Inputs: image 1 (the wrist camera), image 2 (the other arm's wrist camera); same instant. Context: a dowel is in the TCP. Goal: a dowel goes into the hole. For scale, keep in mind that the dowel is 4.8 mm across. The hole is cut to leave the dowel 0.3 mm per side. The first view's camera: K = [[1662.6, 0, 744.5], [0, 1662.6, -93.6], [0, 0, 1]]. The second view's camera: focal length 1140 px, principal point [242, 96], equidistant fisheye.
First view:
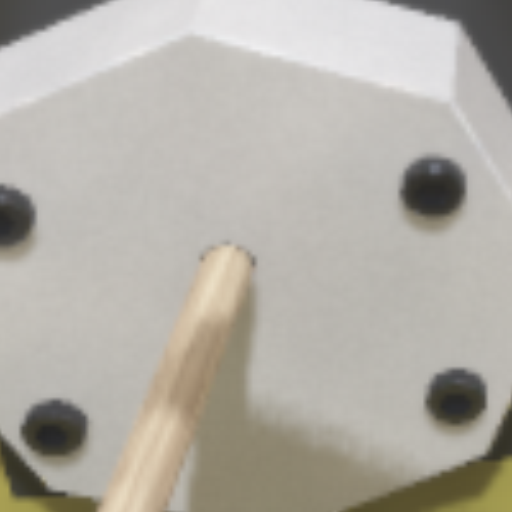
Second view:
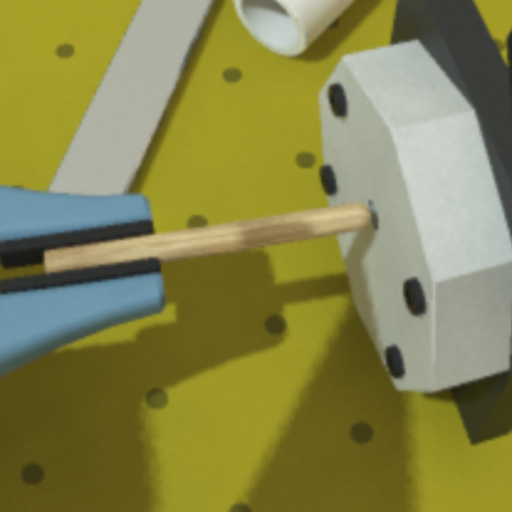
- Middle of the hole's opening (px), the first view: [227, 266]
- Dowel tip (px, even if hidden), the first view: [231, 255]
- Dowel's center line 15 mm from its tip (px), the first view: [187, 368]
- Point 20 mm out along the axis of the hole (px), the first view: [187, 420]
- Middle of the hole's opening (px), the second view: [373, 215]
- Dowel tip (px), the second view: [370, 214]
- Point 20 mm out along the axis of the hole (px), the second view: [259, 242]
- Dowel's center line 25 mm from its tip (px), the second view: [223, 238]
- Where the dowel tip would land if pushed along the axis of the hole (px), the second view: [376, 212]
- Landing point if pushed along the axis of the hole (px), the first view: [233, 248]
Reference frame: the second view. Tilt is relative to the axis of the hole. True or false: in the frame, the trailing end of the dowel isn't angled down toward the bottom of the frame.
True
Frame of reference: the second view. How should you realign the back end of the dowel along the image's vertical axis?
Tilt it down
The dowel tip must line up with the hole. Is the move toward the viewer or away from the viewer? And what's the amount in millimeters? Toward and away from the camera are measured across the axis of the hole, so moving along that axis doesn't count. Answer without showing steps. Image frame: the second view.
2.3 mm away
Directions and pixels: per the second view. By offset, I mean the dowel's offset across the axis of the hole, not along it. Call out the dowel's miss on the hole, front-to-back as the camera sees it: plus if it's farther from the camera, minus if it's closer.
-2.3 mm
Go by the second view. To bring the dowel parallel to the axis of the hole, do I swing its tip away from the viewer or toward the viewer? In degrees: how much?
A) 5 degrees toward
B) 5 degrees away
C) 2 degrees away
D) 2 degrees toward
C
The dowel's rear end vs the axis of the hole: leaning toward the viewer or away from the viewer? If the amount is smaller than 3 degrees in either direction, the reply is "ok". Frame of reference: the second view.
ok
